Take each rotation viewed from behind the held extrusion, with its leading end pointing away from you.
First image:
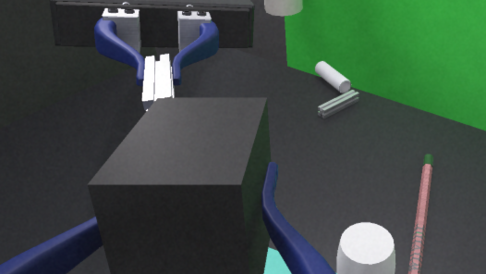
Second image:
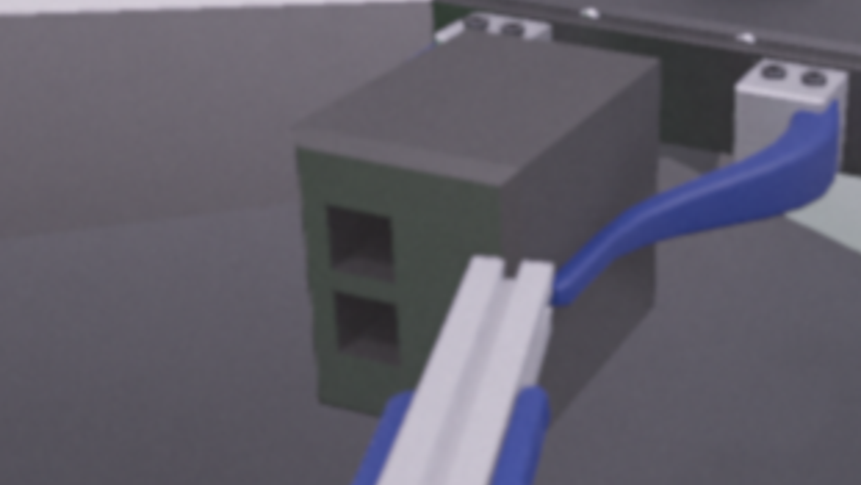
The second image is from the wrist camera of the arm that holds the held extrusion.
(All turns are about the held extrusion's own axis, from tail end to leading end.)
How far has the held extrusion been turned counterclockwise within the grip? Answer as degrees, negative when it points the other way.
-9
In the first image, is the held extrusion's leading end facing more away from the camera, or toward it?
toward
